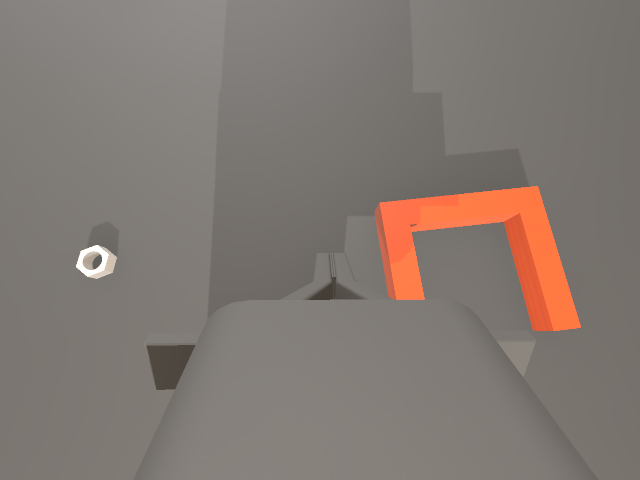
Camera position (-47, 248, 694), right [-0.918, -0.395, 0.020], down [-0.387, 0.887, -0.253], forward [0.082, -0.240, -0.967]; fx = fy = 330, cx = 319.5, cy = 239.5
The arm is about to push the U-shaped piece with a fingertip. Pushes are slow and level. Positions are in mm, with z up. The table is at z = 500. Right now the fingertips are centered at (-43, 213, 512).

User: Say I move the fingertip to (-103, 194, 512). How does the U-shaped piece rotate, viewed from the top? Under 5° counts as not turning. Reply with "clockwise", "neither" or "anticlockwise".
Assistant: anticlockwise

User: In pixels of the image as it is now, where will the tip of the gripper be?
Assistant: (443, 276)

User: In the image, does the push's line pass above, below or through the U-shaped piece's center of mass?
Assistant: Below it
